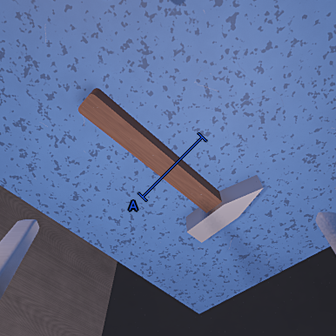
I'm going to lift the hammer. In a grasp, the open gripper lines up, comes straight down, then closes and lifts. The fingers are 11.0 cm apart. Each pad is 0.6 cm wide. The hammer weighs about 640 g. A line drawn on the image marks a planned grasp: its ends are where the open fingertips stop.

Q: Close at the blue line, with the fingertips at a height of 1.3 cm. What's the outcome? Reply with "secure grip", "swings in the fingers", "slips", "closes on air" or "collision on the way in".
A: swings in the fingers
